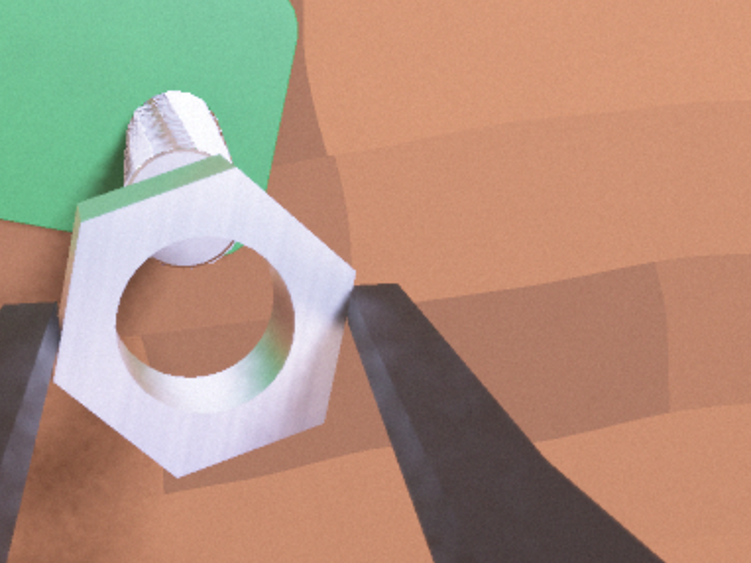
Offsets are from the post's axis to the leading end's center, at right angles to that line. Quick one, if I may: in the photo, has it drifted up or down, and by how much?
Down, 1.9 mm
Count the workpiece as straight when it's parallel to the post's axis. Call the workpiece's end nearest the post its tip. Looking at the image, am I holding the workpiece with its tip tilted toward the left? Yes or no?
Yes
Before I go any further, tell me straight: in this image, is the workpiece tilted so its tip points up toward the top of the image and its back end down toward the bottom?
No
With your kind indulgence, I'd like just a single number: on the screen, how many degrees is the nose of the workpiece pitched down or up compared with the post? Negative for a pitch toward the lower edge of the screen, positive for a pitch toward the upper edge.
-3°
